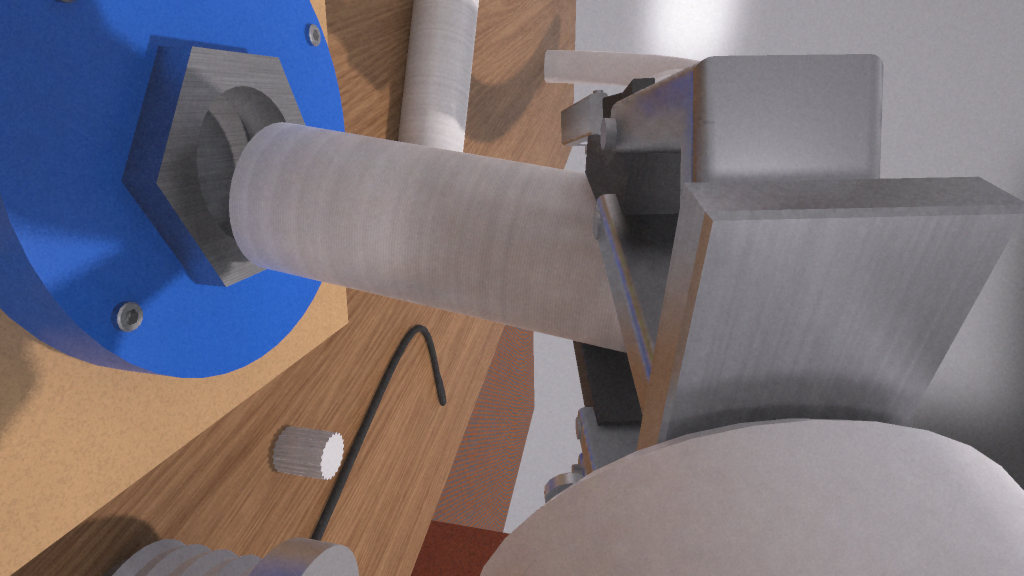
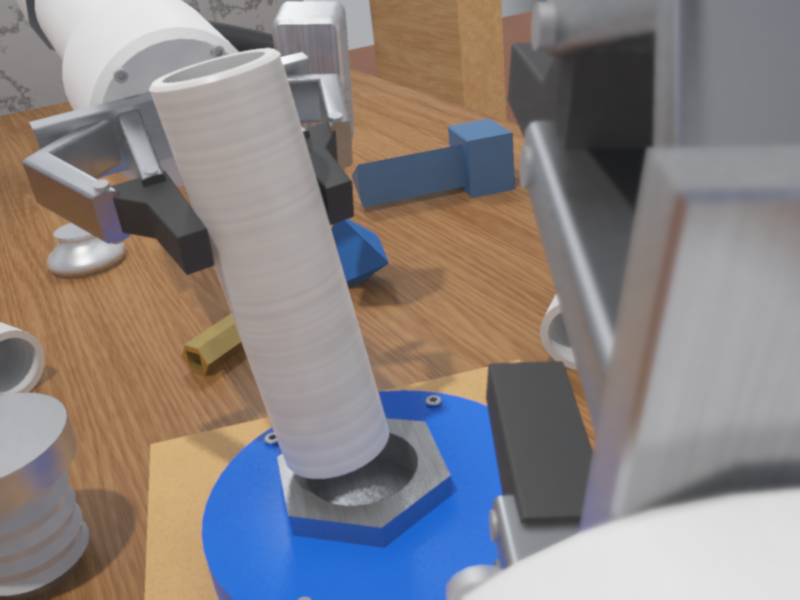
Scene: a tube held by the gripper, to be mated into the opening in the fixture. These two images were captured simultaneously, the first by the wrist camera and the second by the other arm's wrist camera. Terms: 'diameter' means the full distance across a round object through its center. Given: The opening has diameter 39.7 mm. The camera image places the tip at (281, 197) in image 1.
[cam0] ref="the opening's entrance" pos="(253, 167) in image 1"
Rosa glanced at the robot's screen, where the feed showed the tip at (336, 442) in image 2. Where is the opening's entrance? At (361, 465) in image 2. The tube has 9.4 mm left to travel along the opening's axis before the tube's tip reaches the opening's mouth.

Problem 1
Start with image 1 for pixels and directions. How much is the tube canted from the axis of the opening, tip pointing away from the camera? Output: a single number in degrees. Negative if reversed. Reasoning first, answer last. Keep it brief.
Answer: Tip at (281, 197)
50 mm back along its center line: (466, 234)
If it were straight, that would be at (471, 208)
The difference has a component of 2.4 px towards the camera
At about 1.18 px/mm, that's 2.4 / 1.18 = 2.0 mm
Its tail end leans asin(2.0 / 50) = 2° that way, so its tip points away from the camera
So: 2

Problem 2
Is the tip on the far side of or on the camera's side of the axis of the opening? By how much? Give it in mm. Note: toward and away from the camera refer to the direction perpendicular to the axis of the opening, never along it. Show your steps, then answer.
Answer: Image 1: tip at (281, 197), opening at (253, 167)
Image 2: tip at (336, 442), opening at (361, 465)
Let g be the gap along the axis, d the offset away from image 1's camera, and s the offset downward in image 1
s ≈ 7.2 mm
In image 1 it looks 6.3 mm out along the axis: 0.81 g + 0.58 d - 0.02 s = 6.3
In image 2 it looks 9.0 mm out along the axis: 0.78 g - 0.62 d + 0.04 s = 9.0
Solving: g = 9.5 mm, d = -2.1 mm
So: 2.1 mm to the camera's side

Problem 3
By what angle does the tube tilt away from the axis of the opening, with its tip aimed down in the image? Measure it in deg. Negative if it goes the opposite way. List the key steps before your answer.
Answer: Tip at (281, 197)
50 mm back along its center line: (466, 234)
If it were straight, that would be at (471, 208)
The difference has a component of 25.8 px down in the image
At about 4.27 px/mm, that's 25.8 / 4.27 = 6.0 mm
Its tail end leans asin(6.0 / 50) = 7° that way, so its tip points up in the image
So: -7
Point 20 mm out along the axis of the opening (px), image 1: (324, 170)
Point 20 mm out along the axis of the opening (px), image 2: (353, 418)
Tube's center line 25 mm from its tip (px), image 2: (316, 382)
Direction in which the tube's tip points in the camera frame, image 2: [0.23, 0.87, 0.43]
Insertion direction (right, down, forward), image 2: [0.11, 0.88, 0.47]
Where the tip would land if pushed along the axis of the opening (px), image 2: (340, 464)
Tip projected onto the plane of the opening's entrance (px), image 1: (248, 195)

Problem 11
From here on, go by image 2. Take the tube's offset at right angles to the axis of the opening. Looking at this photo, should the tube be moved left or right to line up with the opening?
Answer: It should be moved right.
